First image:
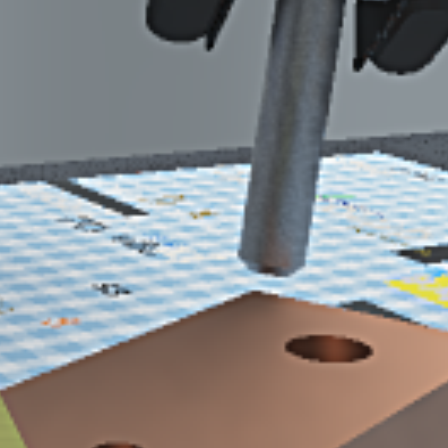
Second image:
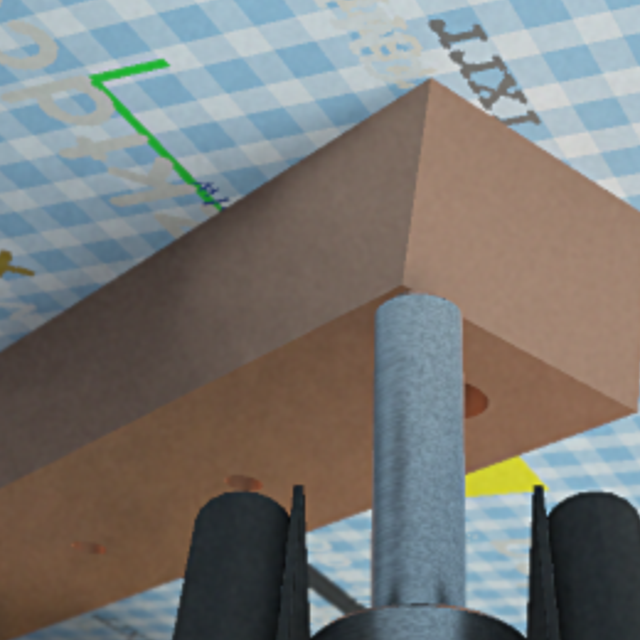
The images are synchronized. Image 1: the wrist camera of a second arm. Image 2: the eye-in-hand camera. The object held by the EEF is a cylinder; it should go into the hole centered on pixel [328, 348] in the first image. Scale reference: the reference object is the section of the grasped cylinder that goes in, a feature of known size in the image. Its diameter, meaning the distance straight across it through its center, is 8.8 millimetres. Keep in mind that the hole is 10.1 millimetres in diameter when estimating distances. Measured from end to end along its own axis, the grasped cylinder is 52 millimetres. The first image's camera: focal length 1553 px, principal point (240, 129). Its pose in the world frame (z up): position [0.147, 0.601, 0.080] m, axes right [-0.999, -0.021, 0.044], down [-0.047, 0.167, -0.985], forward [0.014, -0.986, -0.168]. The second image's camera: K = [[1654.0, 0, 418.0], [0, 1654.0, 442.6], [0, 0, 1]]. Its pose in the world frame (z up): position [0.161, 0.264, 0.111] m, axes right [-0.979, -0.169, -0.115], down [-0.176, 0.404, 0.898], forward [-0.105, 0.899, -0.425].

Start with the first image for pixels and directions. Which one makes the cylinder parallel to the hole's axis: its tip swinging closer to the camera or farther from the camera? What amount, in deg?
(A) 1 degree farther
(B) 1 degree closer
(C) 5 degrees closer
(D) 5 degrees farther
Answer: D
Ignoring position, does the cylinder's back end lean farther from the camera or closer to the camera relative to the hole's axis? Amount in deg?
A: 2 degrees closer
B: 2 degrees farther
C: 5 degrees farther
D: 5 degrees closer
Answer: C
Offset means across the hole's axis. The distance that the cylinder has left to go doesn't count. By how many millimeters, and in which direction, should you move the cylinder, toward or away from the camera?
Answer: 24 mm toward the camera
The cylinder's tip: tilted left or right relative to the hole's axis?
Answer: left
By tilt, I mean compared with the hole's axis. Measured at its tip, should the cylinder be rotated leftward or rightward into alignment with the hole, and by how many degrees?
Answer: Rightward, 6°
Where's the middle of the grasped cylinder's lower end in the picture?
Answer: (269, 271)
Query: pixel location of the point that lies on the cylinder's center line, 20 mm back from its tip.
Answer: (293, 117)
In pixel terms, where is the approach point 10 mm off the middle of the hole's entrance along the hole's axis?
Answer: (333, 262)
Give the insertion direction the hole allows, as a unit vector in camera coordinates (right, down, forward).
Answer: [-0.04, 0.98, 0.17]
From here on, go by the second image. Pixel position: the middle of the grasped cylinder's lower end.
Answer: (418, 306)
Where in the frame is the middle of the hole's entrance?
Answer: (445, 399)
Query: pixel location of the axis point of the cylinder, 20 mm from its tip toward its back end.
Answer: (418, 483)
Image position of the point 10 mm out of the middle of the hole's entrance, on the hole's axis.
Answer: (435, 478)
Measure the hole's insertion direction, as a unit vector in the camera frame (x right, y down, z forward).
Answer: [0.12, -0.90, 0.43]
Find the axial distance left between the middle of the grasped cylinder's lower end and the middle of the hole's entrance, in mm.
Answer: 2
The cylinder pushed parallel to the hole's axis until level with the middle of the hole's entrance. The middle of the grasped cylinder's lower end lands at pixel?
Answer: (421, 286)
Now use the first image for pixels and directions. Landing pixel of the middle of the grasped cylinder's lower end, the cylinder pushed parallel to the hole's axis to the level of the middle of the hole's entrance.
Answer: (268, 289)
